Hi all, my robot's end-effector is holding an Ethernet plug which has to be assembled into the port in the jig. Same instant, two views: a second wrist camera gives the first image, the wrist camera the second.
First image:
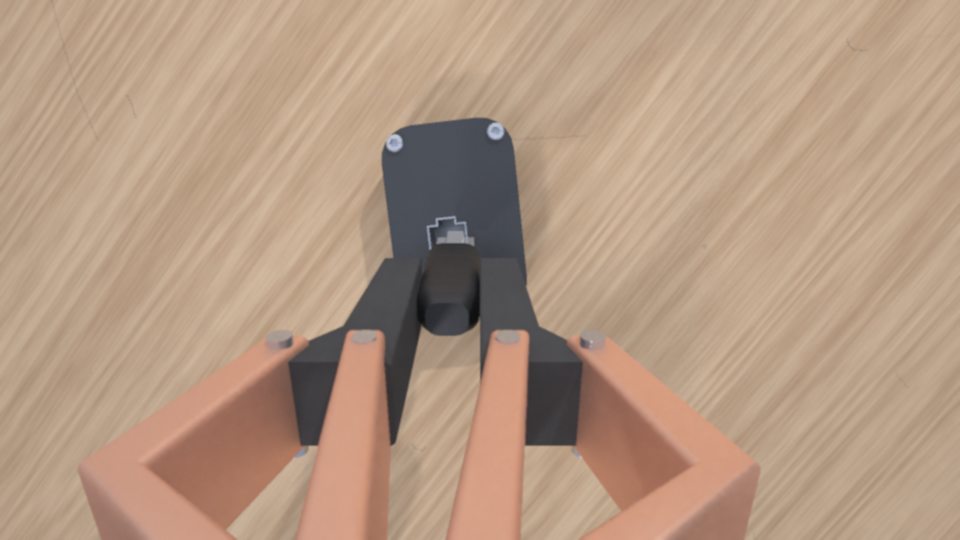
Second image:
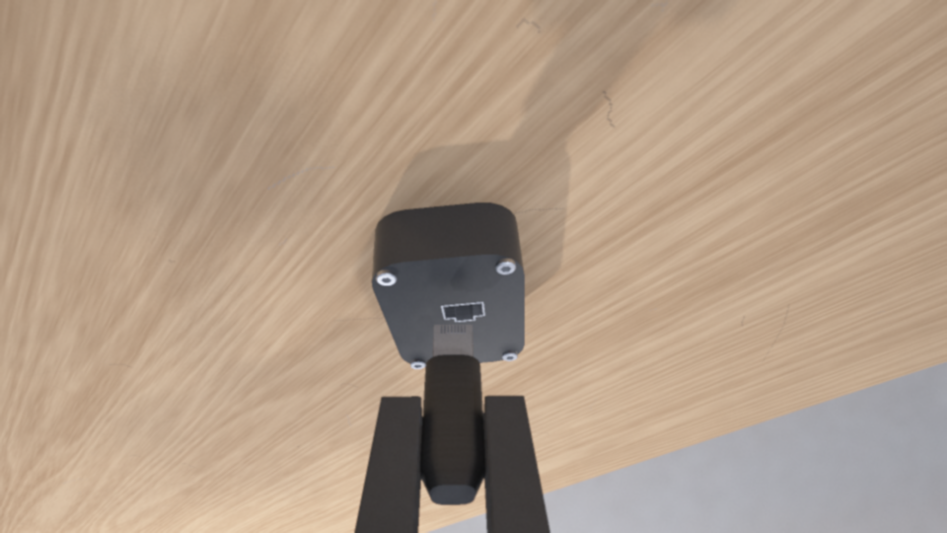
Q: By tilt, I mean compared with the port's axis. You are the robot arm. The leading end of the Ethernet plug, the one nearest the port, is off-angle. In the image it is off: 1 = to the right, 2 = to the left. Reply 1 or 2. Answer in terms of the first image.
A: 2
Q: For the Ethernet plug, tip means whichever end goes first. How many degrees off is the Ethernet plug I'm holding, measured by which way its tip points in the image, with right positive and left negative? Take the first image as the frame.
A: -2°
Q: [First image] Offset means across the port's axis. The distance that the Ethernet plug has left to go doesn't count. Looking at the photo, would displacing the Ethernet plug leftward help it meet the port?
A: Yes
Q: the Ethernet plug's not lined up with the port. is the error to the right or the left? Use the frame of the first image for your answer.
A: to the right
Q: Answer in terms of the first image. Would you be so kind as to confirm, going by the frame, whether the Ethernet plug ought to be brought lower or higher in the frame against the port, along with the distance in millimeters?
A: Higher, 3.1 mm
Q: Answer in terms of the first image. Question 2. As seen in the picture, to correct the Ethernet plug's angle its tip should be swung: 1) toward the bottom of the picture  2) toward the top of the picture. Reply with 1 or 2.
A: 1
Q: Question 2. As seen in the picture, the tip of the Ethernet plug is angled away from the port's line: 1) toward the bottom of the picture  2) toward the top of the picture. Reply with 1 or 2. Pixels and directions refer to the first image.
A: 2
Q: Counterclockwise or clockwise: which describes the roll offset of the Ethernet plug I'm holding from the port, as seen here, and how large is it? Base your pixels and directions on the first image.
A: Clockwise, 7°.
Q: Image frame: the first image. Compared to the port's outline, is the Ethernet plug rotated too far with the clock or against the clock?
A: with
